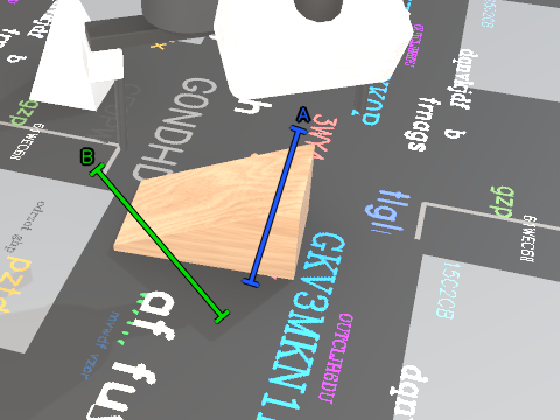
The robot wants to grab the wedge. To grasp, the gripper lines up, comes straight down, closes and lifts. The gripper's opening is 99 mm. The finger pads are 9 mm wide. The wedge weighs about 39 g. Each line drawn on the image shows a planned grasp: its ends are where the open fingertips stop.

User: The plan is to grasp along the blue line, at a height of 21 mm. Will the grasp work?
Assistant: Yes.
